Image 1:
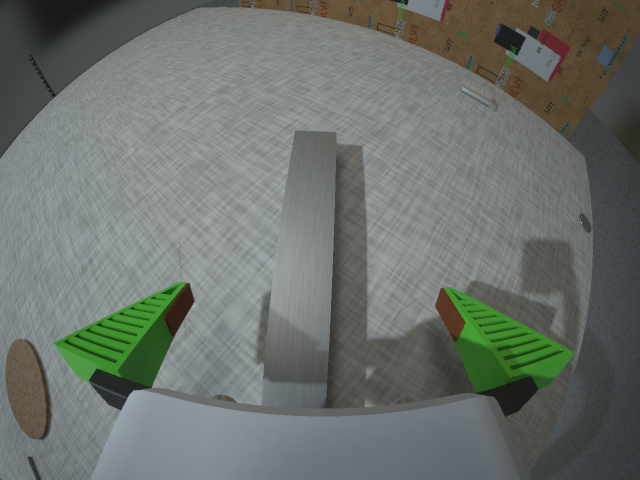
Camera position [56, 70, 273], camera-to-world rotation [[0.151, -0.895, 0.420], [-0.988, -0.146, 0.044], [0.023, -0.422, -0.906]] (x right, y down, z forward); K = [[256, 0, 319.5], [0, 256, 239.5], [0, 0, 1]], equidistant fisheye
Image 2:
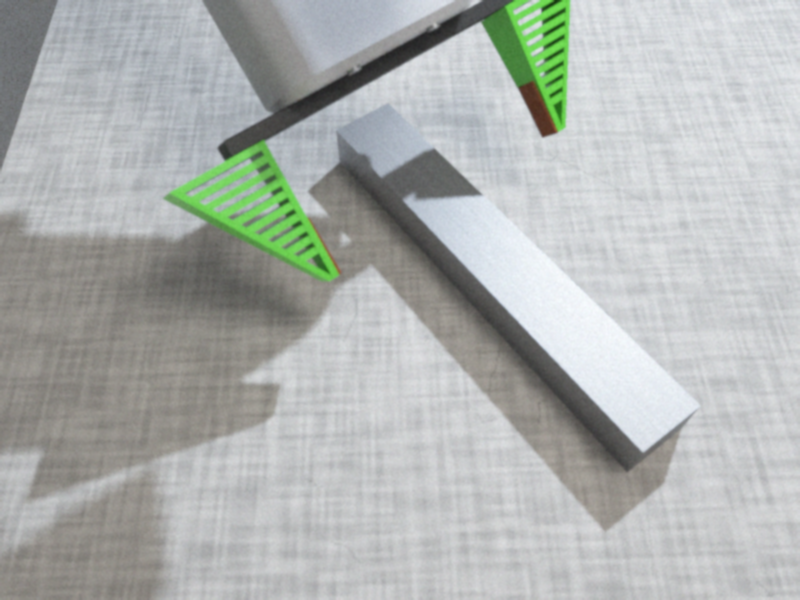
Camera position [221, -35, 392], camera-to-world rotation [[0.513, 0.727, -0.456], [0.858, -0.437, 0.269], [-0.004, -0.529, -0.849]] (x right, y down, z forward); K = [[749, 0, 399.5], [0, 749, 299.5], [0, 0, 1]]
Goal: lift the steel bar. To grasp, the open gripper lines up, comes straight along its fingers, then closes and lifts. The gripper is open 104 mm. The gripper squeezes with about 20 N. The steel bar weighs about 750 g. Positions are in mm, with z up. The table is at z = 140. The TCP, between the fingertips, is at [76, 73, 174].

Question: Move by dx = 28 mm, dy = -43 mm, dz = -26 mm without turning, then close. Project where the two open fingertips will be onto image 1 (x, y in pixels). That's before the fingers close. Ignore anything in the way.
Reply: [305, 267] and [480, 266]

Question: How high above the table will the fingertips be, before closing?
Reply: 8 mm

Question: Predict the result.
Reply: A finger hits the steel bar on the way in.
